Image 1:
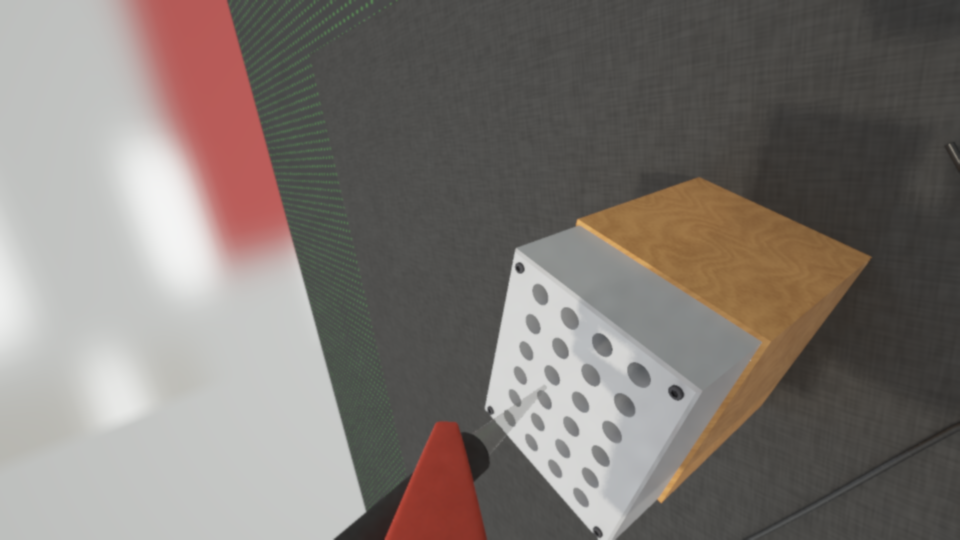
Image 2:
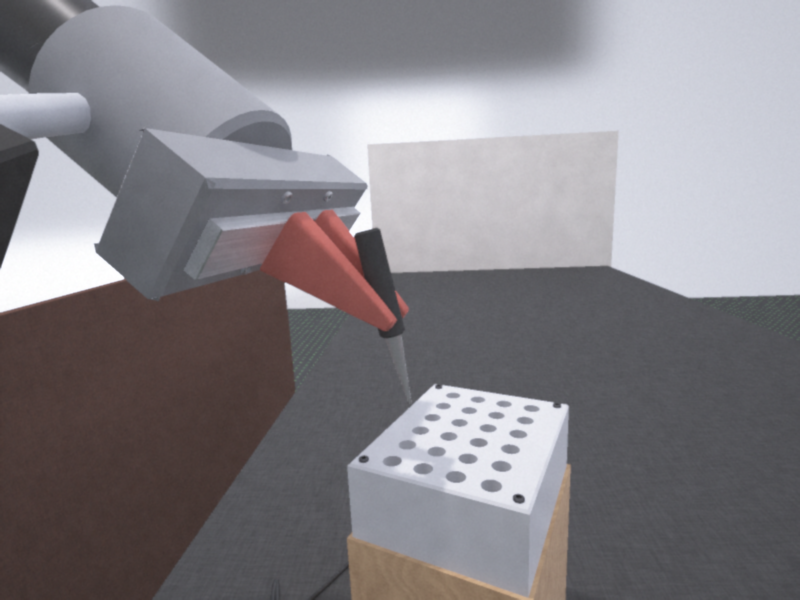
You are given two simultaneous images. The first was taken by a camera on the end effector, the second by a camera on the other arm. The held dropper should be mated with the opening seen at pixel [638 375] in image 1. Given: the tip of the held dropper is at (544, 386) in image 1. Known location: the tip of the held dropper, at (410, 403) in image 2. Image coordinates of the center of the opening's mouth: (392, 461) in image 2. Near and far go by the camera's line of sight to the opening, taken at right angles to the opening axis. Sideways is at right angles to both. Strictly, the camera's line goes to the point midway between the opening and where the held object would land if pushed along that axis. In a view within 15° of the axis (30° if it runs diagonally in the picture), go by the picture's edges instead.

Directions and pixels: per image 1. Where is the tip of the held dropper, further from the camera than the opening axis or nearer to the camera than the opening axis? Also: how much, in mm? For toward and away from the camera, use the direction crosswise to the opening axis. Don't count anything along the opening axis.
2 mm further
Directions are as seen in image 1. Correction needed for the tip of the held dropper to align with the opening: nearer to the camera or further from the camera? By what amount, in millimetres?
2 mm nearer
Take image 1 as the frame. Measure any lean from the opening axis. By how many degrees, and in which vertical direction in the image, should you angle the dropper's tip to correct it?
8° down
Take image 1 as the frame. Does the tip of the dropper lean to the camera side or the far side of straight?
It leans to the far side, by 7°.
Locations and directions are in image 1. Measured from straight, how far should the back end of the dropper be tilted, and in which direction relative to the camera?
7°, away from the camera
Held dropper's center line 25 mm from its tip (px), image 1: (490, 435)
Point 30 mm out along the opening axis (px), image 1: (575, 418)
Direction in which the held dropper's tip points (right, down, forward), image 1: [0.65, -0.33, 0.68]
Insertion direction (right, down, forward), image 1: [0.79, -0.29, 0.54]
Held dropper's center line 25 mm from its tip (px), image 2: (396, 348)
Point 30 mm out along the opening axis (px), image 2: (389, 400)
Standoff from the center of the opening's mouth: 32 mm
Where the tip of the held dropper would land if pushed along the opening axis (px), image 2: (412, 470)
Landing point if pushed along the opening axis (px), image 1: (612, 345)
